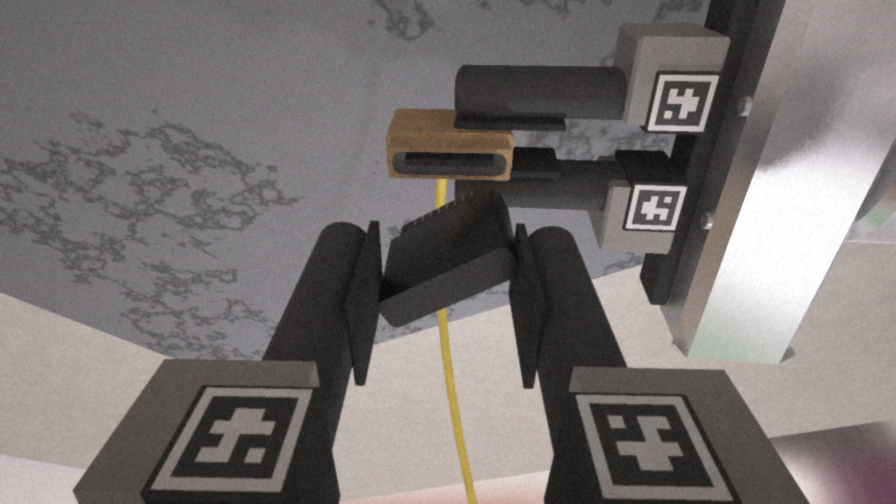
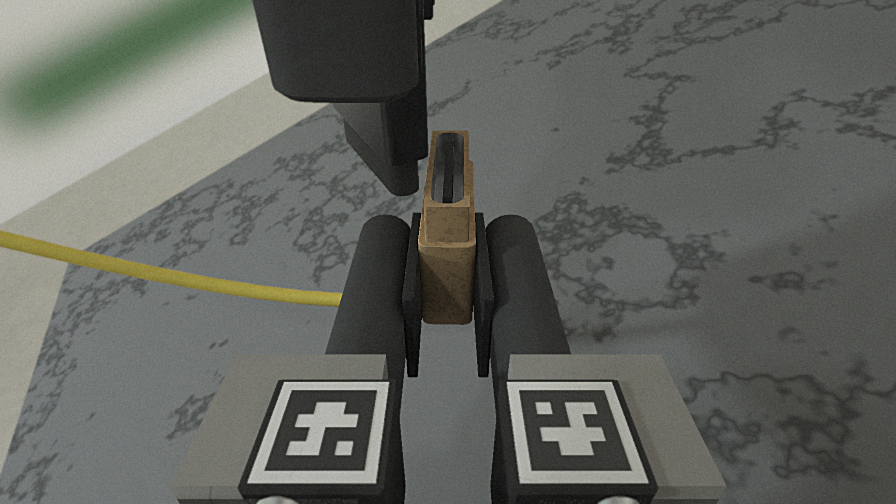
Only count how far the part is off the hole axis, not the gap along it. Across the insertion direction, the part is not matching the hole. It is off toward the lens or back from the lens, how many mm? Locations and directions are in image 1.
Back from the lens, 16 mm.

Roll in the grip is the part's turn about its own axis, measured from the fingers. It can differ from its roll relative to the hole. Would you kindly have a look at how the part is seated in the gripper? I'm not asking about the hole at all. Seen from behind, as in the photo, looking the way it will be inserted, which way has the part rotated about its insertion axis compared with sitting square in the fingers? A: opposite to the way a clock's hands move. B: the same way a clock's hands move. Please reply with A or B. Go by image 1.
A

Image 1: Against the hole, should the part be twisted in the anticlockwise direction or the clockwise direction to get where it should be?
clockwise

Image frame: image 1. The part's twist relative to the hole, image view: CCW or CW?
CCW
